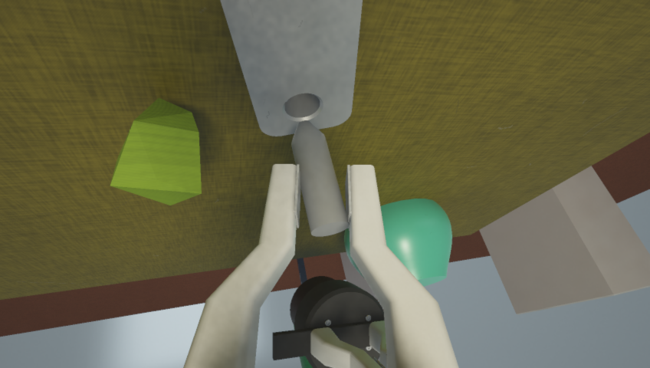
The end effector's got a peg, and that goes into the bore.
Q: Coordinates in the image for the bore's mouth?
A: [302, 108]

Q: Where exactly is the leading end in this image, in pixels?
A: [304, 124]

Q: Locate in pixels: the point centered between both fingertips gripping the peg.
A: [323, 174]

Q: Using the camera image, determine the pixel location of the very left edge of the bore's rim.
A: [285, 112]

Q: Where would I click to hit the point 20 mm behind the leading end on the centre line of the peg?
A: [314, 166]

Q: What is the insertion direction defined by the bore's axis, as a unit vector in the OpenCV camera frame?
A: [-0.20, -0.88, 0.44]

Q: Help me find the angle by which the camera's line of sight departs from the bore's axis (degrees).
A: 50

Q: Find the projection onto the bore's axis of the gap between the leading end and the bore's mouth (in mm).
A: 2.3

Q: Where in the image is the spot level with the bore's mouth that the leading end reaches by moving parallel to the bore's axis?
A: [303, 120]

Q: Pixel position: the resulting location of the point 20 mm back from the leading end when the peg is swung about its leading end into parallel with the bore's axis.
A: [313, 166]

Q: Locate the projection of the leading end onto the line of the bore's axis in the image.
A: [304, 112]

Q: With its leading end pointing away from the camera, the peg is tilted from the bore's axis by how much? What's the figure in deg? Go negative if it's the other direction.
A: -1

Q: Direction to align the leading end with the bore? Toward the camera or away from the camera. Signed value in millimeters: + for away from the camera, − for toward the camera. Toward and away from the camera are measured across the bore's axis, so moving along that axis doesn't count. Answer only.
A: -7.4

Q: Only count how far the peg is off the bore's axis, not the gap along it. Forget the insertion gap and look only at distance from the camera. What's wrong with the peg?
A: Too far from the camera.
